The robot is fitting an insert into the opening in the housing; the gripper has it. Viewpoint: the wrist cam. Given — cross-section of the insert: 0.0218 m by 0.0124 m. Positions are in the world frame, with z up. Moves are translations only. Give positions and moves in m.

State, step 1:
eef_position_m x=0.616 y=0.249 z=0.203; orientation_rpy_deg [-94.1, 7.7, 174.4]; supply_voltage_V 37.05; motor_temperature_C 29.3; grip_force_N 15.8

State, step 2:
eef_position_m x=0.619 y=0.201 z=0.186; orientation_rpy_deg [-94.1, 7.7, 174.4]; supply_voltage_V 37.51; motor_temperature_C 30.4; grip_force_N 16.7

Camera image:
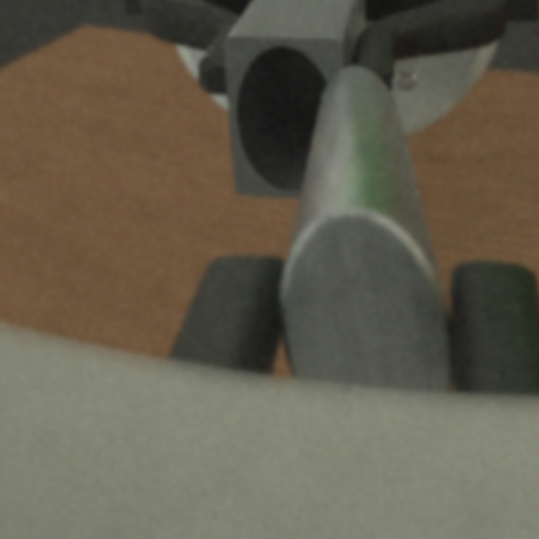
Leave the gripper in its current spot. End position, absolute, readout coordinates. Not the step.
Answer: x=0.619 y=0.201 z=0.186
